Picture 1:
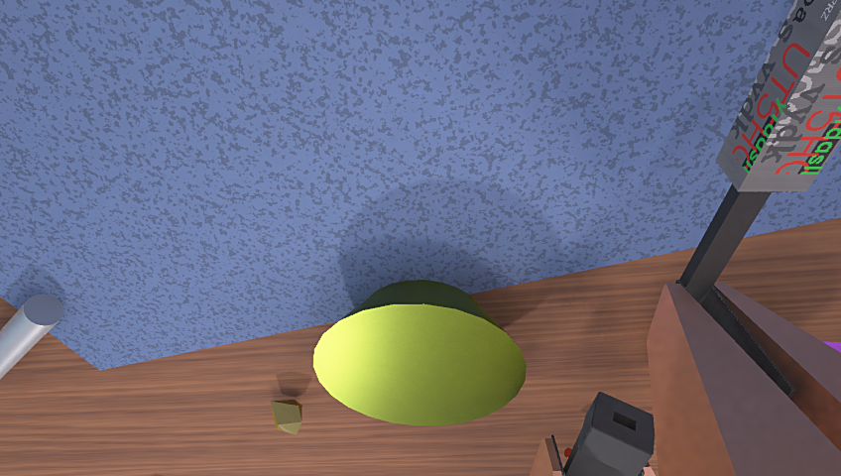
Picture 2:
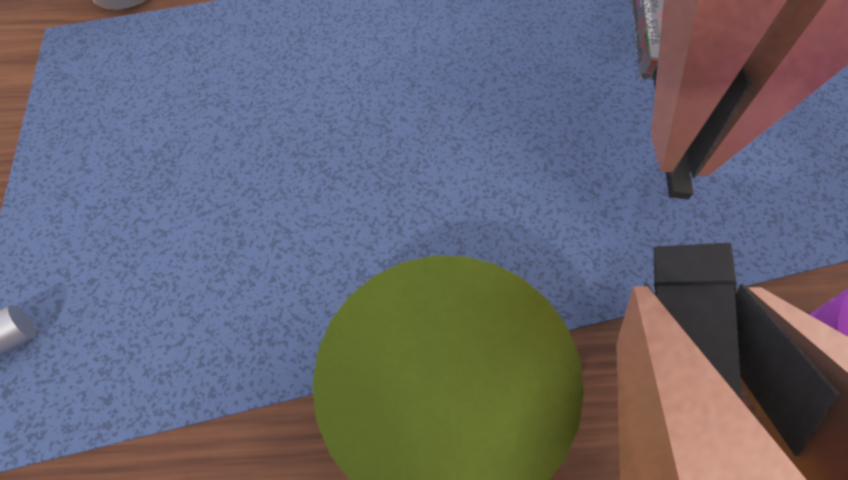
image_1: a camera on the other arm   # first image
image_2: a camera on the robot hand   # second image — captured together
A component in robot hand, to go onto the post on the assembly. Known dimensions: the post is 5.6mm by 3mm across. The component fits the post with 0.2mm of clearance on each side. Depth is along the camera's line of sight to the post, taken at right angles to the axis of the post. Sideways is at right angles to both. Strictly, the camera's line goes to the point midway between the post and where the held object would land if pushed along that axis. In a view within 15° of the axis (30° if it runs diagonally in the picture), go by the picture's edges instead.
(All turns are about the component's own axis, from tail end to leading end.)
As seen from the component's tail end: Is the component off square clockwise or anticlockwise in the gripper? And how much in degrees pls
anticlockwise, 24 deg
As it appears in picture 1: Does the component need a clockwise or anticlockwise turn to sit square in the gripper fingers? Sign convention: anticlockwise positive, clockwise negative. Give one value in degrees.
24
